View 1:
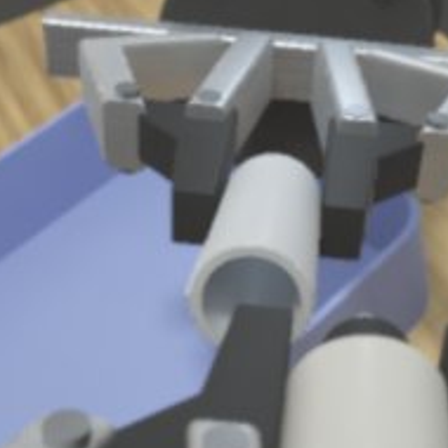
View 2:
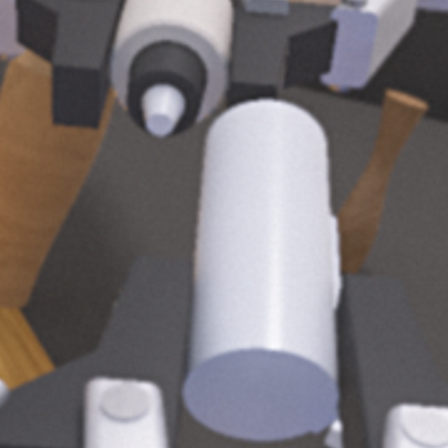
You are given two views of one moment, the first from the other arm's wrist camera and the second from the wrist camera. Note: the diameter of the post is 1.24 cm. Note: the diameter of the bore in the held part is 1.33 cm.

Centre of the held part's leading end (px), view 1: (251, 302)
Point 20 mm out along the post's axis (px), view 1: (364, 248)
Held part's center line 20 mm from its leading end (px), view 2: (263, 250)
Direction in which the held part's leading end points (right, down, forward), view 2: [0.05, -0.66, 0.75]
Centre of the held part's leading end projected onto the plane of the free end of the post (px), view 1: (248, 316)
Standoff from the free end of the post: 3.3 mm
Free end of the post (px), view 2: (159, 124)
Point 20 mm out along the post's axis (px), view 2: (145, 205)
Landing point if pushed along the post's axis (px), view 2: (265, 135)
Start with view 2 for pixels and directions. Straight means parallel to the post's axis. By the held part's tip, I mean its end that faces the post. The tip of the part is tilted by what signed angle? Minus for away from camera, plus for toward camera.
+8°
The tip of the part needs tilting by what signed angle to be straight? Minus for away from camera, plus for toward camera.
-8°
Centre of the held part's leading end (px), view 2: (265, 147)
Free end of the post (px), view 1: (365, 326)
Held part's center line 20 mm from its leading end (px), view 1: (263, 246)
